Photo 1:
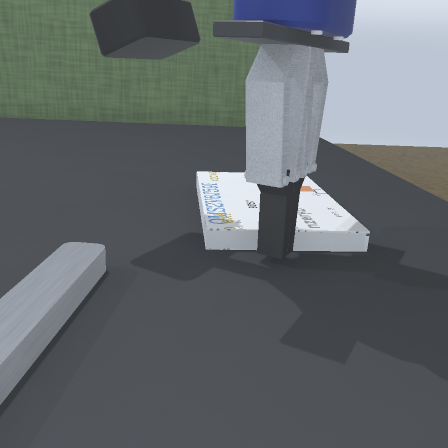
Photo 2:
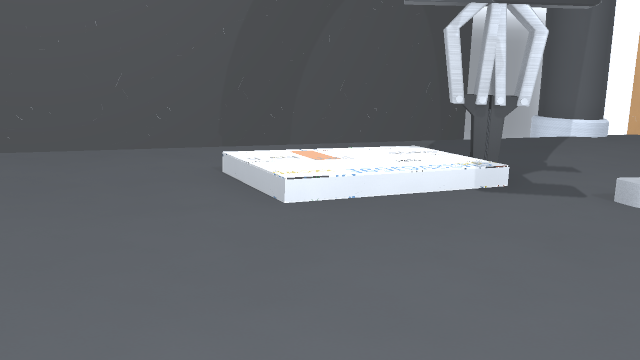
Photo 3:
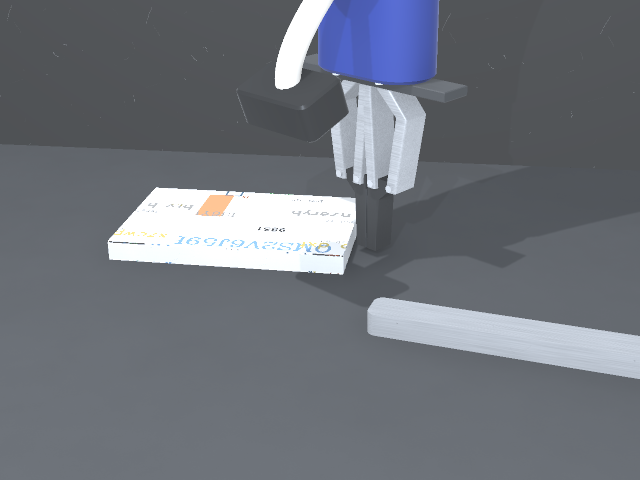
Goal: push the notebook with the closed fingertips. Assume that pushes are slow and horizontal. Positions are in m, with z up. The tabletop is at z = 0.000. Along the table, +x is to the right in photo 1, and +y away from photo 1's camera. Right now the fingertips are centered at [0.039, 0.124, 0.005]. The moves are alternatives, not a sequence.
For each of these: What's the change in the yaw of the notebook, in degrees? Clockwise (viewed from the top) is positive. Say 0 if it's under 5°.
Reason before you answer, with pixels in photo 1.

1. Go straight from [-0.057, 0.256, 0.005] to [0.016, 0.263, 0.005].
Center of mass: [266, 204]
Path: [141, 186] to [230, 188]
Looking along the push, its line passes 0.050 m left of the center of mass.
Pushing on the left turns it clockwise.
Answer: 18

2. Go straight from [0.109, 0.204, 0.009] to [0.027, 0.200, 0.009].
Center of mass: [266, 204]
Path: [361, 209] to [247, 205]
Looking along the push, its line passes 0.014 m left of the center of mass.
Pushing on the left turns it clockwise.
Answer: 30

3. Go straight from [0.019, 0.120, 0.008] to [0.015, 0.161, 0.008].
Center of mass: [266, 204]
Path: [240, 247] to [231, 223]
Looking along the push, its line passes 0.033 m left of the center of mass.
Pushing on the left turns it clockwise.
Answer: 9
